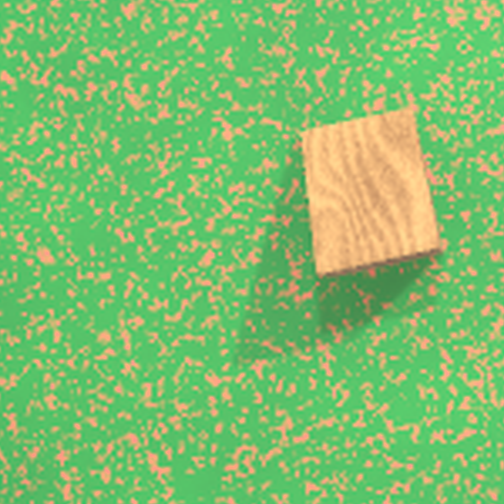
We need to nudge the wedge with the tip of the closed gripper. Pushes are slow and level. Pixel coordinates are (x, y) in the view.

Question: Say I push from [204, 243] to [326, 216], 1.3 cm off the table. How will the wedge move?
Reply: It slides along with almost no turn.
